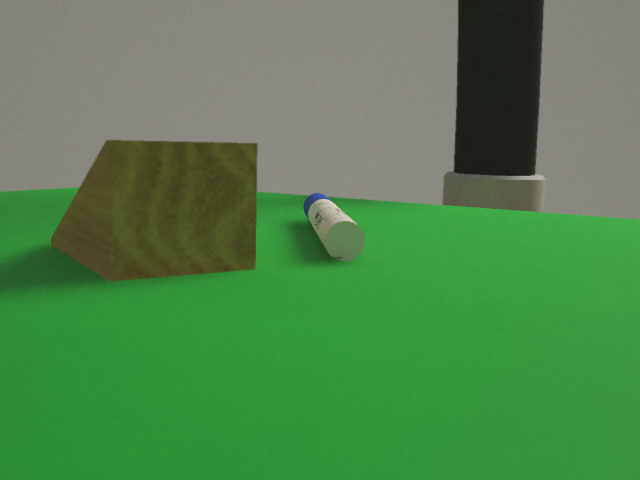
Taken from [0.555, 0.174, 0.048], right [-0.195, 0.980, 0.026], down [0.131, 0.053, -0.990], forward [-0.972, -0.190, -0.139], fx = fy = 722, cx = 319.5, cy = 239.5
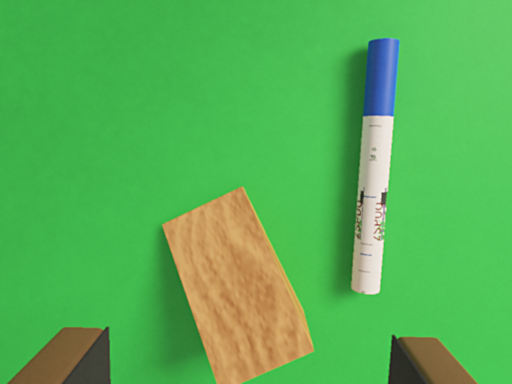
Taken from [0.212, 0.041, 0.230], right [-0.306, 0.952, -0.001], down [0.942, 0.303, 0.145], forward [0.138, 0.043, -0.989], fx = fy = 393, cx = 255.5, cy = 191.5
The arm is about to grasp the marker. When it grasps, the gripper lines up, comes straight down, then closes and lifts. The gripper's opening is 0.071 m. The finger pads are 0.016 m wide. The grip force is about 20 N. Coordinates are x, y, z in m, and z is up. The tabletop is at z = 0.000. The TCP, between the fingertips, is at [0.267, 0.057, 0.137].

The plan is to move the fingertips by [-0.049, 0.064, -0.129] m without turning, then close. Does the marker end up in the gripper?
Yes

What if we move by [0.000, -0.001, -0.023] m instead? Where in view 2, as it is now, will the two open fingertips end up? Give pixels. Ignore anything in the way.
[135, 313] and [361, 319]

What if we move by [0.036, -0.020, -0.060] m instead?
[95, 339] and [266, 344]
